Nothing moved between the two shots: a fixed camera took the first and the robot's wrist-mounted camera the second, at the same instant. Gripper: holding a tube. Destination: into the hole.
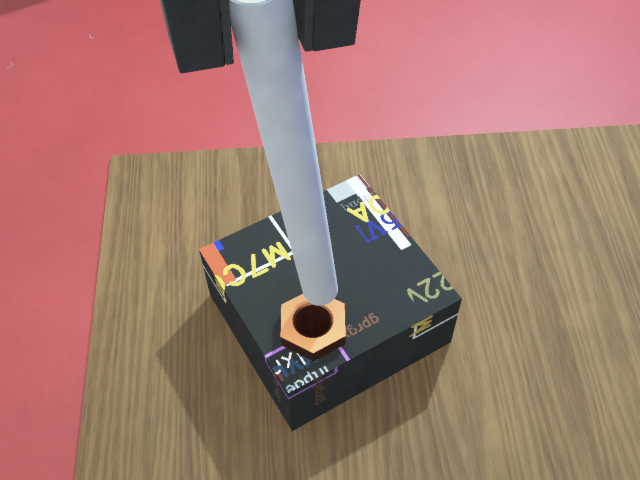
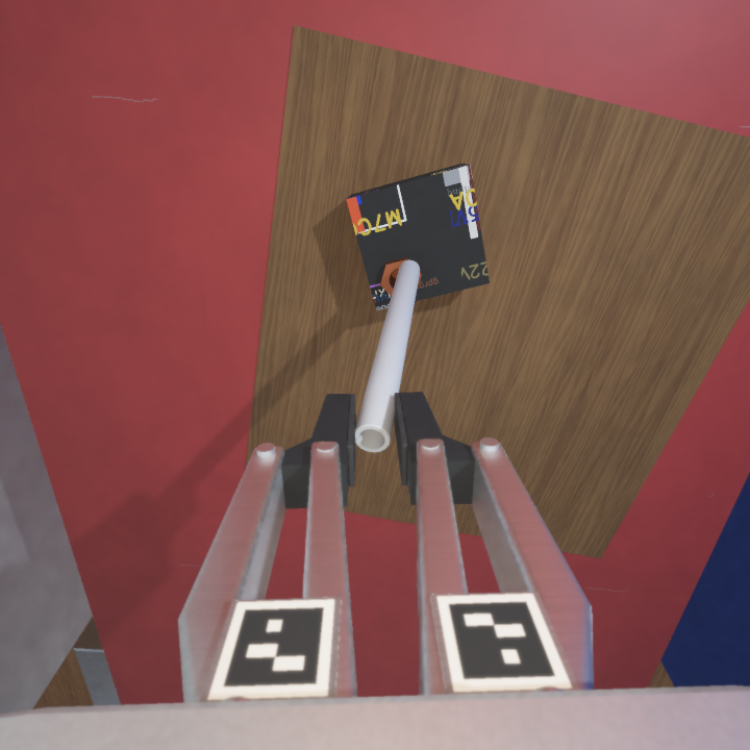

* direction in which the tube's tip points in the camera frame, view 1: [0.08, 0.42, 0.90]
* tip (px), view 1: [320, 289]

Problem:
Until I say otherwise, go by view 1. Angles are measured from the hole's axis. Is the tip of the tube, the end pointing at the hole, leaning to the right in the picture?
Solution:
Yes

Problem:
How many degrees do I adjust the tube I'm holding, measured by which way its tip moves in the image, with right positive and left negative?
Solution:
-4°

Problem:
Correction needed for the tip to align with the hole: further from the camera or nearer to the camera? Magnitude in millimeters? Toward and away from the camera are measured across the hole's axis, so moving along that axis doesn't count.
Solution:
nearer, 8.0 mm

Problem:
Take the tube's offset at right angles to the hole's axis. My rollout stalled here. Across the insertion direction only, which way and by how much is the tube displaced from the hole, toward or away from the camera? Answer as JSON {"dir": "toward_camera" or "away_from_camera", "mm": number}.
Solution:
{"dir": "away_from_camera", "mm": 8.0}

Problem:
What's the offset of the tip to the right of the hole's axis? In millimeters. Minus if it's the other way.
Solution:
2.7

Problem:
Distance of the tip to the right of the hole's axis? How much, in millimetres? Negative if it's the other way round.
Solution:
2.7
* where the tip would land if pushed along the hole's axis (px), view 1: [320, 299]
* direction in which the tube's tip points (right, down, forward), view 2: [0.14, -0.56, 0.82]
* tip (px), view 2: [409, 270]
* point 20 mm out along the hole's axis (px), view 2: [401, 289]
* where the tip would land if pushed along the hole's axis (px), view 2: [409, 267]
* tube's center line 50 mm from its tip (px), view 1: [305, 220]
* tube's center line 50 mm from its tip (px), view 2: [400, 310]
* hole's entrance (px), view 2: [400, 280]
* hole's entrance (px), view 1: [313, 320]

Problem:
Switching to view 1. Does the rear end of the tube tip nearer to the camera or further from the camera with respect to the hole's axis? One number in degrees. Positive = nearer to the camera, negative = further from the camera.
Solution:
10

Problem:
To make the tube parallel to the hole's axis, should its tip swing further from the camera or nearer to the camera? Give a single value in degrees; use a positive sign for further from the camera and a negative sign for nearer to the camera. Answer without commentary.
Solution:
-10
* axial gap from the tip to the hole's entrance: 6.2 mm

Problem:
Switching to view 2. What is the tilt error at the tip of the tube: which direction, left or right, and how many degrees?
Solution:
Right, 6°
